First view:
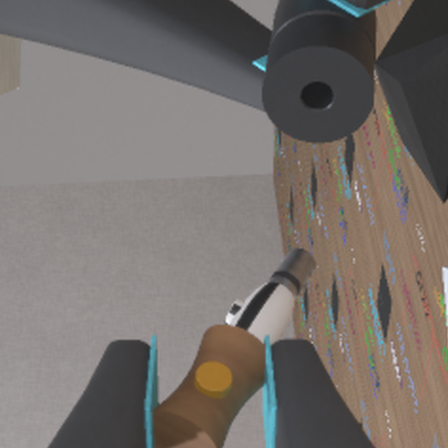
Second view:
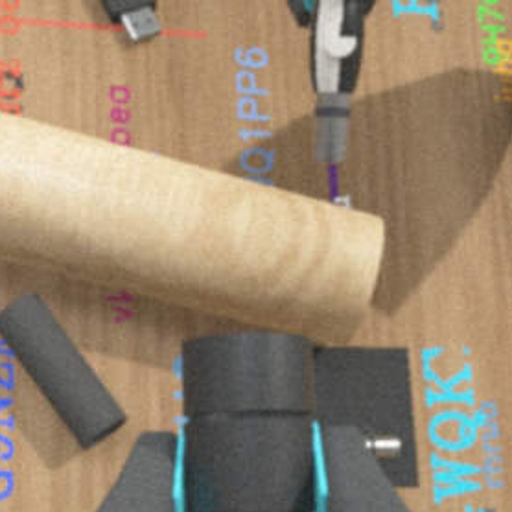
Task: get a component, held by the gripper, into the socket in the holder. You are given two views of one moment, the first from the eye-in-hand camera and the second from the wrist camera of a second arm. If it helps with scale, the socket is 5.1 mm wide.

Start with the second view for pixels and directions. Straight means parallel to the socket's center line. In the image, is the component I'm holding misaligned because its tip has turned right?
No

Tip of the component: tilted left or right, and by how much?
Left by 4°

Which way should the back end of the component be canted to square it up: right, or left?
It should be canted left.

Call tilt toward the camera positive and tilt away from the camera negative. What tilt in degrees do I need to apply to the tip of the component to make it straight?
+19°

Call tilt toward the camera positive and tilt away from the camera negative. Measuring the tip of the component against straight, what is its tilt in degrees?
-19°

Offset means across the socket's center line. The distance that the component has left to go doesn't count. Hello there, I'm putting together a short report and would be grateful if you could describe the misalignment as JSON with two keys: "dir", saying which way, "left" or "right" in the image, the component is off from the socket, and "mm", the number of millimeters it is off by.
{"dir": "right", "mm": 12.0}

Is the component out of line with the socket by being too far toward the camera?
No

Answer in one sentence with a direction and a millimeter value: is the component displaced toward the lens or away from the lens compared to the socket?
It is displaced 2.7 mm away from the lens.
